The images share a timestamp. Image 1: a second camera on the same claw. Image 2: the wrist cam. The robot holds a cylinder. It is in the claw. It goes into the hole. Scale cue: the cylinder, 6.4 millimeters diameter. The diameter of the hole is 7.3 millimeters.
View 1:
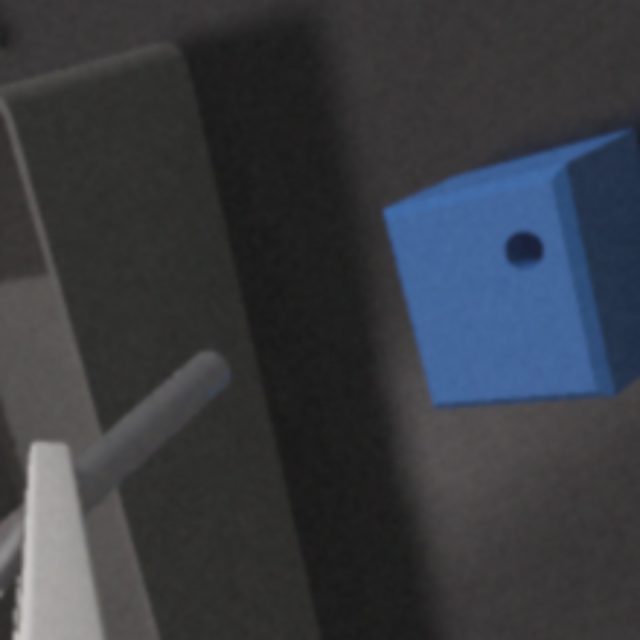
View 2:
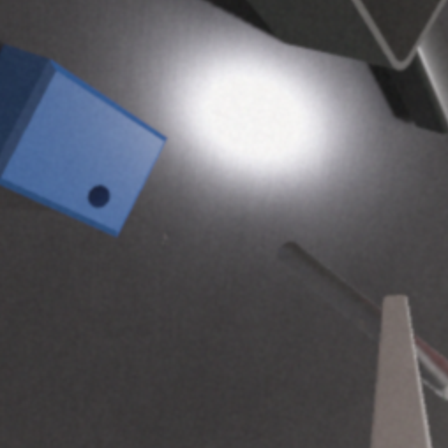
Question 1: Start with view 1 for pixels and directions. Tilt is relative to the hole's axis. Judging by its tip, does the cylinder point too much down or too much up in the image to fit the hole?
up
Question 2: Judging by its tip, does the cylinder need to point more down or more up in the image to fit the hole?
down
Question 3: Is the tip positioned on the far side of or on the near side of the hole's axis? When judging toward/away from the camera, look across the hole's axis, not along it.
far side
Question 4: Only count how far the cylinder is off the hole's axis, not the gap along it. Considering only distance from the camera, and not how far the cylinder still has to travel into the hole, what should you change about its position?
Move it closer to the camera
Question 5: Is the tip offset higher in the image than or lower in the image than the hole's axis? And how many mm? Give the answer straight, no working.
higher, 7.5 mm
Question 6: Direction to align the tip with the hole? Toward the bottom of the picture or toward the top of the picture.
down
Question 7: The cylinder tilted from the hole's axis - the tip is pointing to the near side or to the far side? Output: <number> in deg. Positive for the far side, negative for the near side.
7
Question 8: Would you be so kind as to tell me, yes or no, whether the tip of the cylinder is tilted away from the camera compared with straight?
Yes
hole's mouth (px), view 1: x=524, y=250
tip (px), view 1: x=212, y=369
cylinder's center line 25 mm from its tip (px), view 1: x=124, y=448
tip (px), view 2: x=288, y=252
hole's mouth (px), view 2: x=99, y=196
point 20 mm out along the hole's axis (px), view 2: x=136, y=215
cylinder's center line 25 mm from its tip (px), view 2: x=346, y=299
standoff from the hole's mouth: 73.3 mm
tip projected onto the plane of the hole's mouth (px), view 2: x=126, y=175
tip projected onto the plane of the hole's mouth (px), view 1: x=468, y=234
